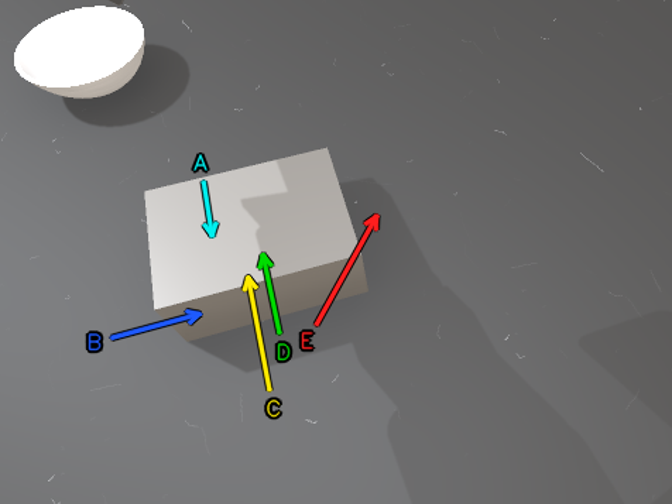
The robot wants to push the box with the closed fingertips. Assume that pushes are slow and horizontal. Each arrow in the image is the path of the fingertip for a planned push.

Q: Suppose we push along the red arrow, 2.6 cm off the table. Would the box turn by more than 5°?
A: Yes
